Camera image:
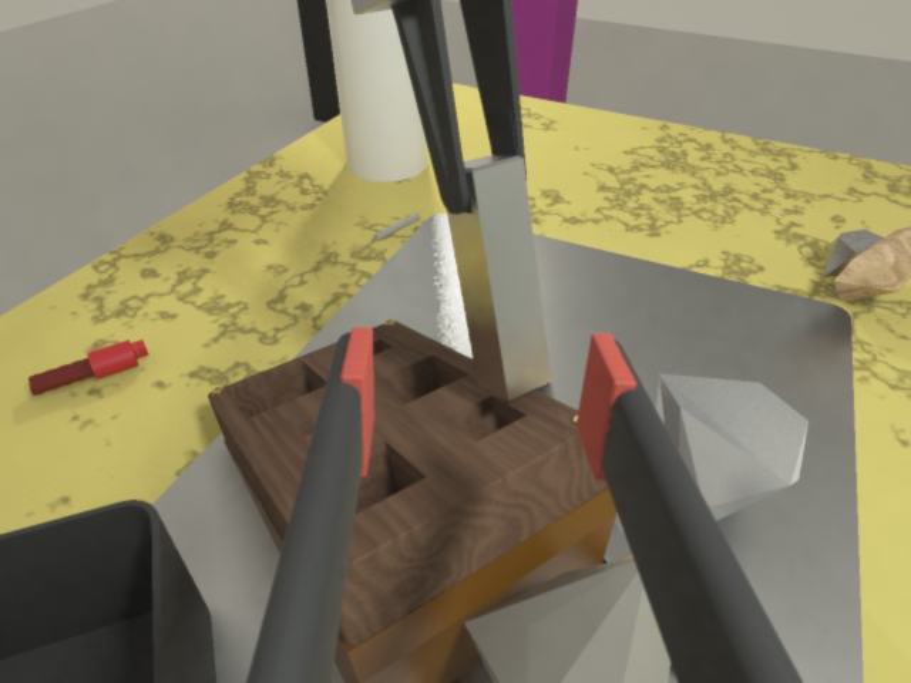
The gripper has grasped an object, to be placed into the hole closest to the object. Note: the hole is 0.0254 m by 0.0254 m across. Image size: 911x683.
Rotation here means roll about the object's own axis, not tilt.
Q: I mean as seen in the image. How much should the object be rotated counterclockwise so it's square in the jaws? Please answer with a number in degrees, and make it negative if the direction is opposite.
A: 0
